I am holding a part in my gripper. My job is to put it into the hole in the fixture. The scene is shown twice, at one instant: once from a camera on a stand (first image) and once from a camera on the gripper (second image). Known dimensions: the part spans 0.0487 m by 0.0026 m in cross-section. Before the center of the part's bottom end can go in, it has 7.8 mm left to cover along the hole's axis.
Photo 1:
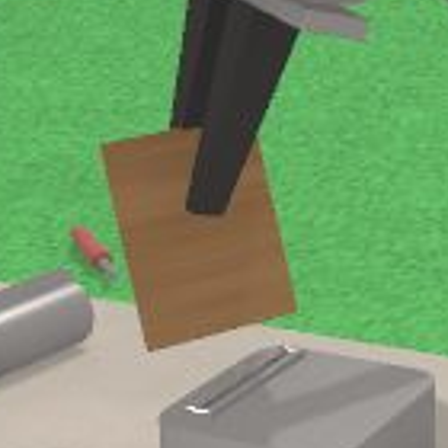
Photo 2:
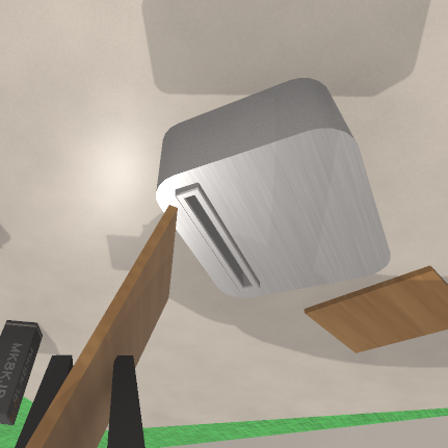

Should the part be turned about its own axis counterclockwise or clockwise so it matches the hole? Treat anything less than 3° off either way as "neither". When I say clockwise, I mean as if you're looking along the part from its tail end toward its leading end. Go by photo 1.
Counterclockwise

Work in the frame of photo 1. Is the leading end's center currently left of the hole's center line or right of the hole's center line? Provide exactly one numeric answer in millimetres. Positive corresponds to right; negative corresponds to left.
-6.4

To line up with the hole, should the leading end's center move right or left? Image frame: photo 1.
Right

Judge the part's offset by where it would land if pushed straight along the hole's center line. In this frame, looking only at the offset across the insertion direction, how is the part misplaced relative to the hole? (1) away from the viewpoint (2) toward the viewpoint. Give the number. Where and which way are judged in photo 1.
1

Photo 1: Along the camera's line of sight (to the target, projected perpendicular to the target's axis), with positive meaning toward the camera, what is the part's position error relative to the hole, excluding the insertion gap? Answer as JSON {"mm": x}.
{"mm": -15.8}

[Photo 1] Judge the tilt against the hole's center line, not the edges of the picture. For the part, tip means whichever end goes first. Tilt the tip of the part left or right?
Left

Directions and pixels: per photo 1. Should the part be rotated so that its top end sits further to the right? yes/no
yes

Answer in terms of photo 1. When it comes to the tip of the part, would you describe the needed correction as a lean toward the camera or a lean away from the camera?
Away

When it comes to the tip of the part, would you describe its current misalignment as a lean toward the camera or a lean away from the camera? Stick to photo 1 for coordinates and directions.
Toward
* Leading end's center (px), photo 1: [224, 331]
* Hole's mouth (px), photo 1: [247, 376]
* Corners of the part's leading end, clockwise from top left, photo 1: [147, 352], [294, 312], [298, 311], [150, 352]
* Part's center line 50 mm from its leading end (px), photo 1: [185, 163]
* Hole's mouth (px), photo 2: [221, 246]
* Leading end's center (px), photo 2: [169, 256]
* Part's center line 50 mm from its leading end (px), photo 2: [79, 427]
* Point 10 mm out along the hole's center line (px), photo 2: [223, 272]
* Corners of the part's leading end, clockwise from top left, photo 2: [169, 204], [178, 207], [169, 297], [162, 294]
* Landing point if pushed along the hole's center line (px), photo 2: [170, 237]
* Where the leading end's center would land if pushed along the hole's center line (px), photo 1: [225, 356]
